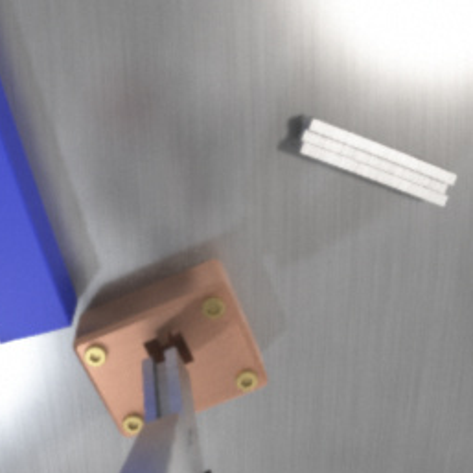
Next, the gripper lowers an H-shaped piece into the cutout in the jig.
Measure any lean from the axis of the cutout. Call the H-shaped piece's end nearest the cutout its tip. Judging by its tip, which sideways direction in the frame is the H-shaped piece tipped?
Left
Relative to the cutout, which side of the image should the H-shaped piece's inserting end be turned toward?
Right
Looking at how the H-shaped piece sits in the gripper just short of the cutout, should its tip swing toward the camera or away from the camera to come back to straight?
Its tip should swing 8° away from the camera.
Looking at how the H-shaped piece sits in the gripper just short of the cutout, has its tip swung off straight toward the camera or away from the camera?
Its tip has swung 8° toward the camera.
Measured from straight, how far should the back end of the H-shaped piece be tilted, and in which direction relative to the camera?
8°, toward the camera
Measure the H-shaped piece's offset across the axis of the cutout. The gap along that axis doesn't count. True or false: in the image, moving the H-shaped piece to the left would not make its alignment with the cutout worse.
False
